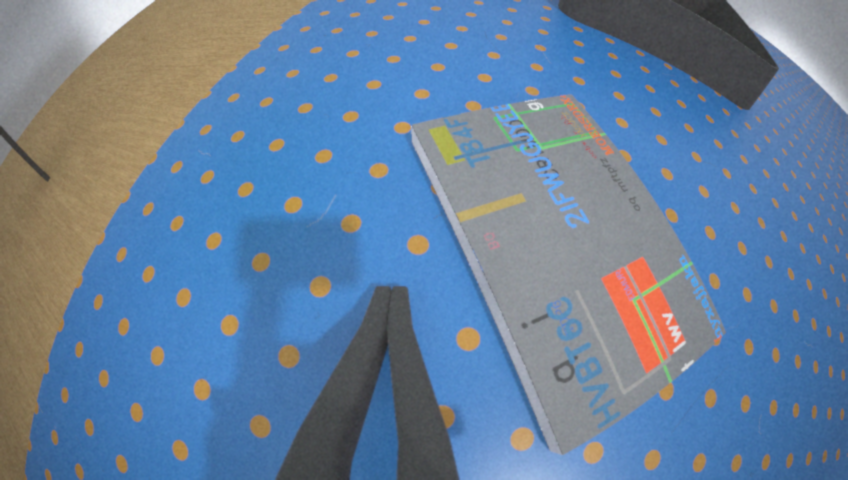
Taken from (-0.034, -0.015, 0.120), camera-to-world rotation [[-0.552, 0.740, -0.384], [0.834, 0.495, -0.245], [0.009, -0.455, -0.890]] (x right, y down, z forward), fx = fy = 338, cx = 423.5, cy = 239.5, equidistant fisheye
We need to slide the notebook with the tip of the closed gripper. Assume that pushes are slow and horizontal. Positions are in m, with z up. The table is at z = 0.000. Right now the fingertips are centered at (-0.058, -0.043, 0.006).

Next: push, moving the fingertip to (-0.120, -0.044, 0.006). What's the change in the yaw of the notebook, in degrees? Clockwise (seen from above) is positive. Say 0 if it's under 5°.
16

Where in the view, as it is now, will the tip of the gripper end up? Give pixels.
(477, 179)

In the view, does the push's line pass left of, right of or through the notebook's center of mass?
Left of it
